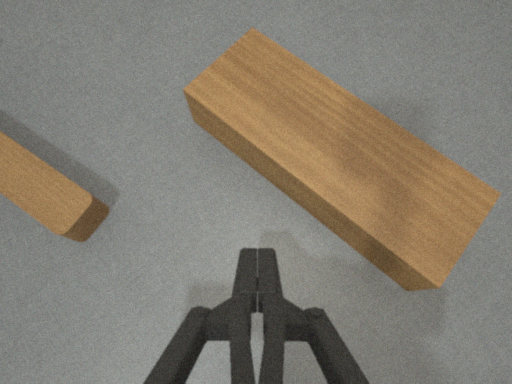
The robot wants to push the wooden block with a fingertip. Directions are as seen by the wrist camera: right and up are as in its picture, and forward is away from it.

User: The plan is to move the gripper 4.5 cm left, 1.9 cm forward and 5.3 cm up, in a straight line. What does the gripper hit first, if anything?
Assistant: Nothing

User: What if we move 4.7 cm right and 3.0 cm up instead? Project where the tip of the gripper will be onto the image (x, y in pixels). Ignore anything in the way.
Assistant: (349, 198)

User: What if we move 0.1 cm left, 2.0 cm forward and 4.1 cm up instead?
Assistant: (255, 179)

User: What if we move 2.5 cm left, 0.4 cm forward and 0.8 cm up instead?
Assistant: (209, 240)
